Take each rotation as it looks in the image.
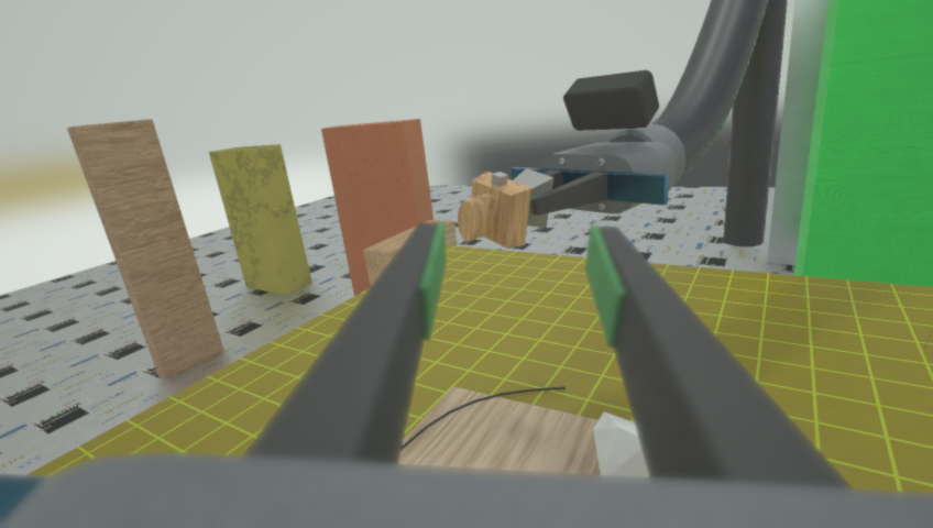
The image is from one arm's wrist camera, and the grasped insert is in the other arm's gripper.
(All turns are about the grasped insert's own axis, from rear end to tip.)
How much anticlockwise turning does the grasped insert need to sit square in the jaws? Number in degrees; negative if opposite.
13

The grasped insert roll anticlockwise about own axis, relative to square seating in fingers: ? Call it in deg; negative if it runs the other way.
-13

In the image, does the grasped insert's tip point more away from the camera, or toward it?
toward
